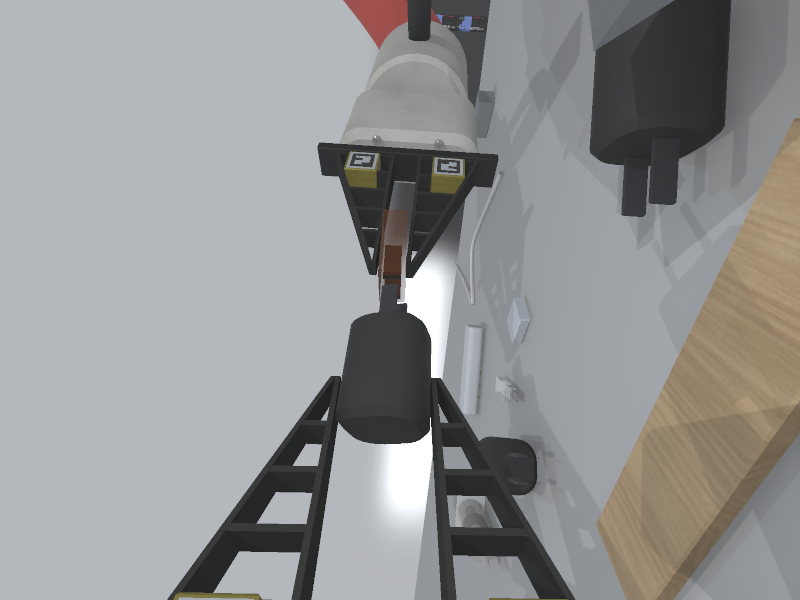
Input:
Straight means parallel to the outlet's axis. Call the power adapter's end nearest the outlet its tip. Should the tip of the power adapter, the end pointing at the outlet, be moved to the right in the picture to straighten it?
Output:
No
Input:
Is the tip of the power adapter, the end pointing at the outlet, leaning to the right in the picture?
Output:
Yes
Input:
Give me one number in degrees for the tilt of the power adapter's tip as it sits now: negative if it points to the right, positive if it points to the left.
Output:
-2°
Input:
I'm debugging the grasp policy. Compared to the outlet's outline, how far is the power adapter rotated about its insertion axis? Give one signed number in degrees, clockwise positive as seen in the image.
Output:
-18°
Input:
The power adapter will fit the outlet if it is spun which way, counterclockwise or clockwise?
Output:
clockwise
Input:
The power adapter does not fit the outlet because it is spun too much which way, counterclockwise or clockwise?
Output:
counterclockwise
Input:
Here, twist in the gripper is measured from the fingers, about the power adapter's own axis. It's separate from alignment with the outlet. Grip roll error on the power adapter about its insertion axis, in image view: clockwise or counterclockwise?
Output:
counterclockwise
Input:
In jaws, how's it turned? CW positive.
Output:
-18°
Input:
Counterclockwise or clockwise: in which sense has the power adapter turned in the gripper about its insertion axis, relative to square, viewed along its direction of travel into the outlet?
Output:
Counterclockwise
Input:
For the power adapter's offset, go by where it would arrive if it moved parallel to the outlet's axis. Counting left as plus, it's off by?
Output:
-1.5 mm
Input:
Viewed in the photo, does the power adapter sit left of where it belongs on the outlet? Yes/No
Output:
No
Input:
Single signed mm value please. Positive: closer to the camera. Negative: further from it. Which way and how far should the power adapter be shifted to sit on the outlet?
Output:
-1.7
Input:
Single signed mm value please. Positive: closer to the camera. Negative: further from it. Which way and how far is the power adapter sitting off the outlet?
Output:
1.7
